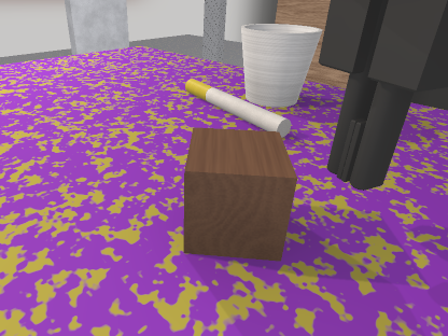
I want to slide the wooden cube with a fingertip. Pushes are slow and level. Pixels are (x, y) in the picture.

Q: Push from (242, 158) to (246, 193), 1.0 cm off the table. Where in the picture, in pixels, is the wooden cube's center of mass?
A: (233, 189)

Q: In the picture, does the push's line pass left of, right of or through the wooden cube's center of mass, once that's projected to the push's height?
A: Right of it

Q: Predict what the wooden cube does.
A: It slides, and turns clockwise by about 20° (seen from above).
